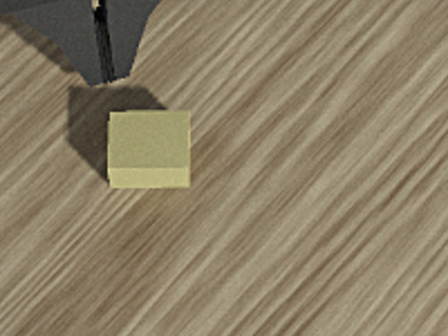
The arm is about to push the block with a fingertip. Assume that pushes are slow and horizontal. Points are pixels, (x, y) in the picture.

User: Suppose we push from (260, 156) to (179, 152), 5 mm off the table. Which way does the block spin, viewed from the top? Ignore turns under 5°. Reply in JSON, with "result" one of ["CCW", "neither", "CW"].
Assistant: {"result": "neither"}
